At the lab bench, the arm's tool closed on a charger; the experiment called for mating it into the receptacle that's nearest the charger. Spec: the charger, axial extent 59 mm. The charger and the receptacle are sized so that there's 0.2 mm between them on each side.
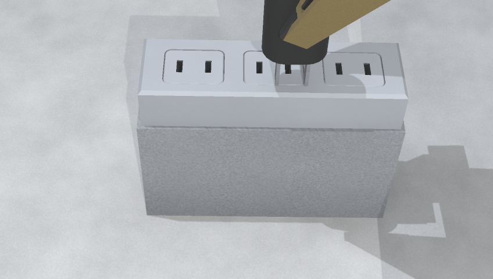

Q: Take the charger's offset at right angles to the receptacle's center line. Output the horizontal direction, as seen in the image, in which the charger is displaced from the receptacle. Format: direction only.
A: right
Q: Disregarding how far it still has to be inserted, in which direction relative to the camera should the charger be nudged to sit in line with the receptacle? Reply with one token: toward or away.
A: away
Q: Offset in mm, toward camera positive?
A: 9.1 mm
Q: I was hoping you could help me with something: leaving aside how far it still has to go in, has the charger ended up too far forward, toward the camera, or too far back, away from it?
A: forward
